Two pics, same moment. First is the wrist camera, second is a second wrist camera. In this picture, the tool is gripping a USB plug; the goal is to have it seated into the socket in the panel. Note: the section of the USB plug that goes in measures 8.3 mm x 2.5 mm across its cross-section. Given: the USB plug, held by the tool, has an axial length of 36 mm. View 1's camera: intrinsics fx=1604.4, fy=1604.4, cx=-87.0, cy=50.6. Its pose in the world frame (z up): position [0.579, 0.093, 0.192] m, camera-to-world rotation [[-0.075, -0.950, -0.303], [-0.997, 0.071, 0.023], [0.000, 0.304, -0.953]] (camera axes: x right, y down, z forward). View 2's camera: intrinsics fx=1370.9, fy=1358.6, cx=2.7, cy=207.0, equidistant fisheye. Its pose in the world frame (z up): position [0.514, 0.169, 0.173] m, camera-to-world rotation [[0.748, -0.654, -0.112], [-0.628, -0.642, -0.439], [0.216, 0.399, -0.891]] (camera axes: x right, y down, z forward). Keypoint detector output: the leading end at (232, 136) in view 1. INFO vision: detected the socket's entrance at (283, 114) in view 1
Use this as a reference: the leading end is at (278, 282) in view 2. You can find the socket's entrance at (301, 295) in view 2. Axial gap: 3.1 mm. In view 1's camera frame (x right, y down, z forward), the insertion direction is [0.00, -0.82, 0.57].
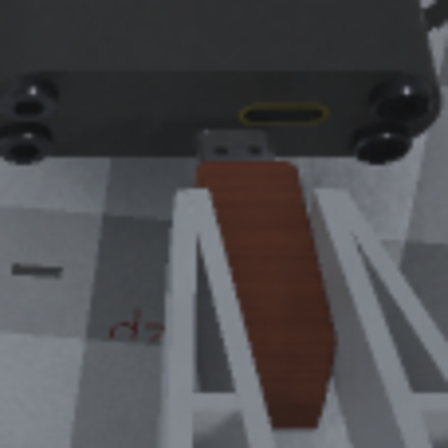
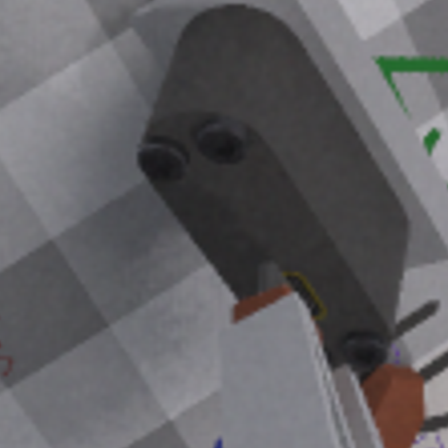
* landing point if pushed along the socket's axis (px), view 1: (228, 112)
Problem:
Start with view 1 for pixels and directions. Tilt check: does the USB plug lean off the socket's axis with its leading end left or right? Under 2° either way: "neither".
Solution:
left
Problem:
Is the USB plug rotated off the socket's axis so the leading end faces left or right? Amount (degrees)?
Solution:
left, 3°
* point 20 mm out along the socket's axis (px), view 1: (309, 277)
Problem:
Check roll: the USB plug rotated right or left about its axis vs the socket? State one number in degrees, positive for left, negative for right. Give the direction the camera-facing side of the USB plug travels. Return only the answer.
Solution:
0
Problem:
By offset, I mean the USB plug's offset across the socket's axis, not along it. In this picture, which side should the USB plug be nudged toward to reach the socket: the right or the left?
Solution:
It should be nudged toward the right.
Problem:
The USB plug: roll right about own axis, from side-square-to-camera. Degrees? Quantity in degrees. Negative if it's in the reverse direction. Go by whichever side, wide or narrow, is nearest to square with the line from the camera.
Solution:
15
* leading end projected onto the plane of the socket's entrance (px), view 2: (282, 265)
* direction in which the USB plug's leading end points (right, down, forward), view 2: [0.16, -0.63, 0.76]
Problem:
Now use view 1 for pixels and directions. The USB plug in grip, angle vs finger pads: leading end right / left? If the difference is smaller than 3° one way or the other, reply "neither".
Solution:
neither
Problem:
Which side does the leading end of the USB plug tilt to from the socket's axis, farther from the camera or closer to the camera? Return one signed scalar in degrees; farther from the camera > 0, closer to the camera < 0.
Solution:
11
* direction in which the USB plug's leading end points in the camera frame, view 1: [0.00, -0.69, 0.72]
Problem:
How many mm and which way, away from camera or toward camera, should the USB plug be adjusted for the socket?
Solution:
1.8 mm away from the camera.
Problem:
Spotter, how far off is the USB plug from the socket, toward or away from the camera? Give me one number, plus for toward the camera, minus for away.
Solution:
+1.8 mm
